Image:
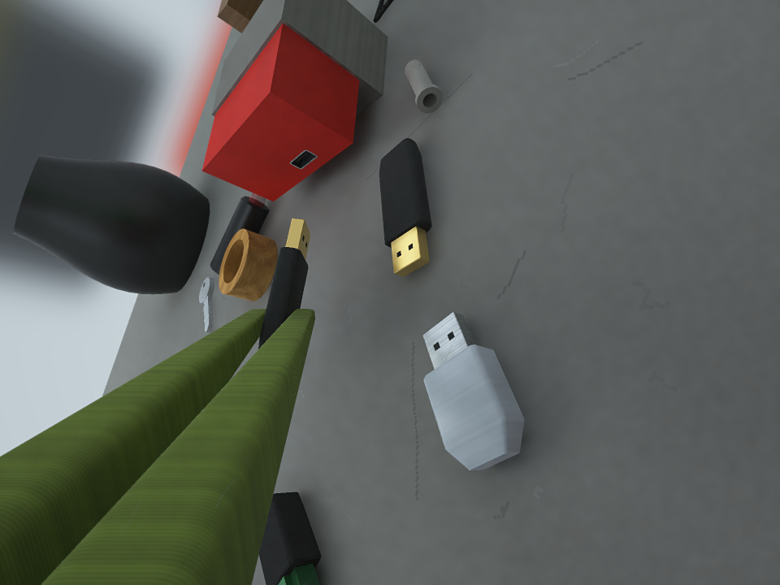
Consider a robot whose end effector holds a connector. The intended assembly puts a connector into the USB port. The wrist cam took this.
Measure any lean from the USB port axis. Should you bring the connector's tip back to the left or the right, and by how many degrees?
The left, 4°
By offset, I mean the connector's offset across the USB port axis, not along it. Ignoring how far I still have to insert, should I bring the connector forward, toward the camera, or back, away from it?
I should bring it back.
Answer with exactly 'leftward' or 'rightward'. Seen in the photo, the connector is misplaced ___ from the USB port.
rightward
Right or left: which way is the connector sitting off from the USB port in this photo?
right
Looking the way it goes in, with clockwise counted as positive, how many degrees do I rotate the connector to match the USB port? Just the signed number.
+43
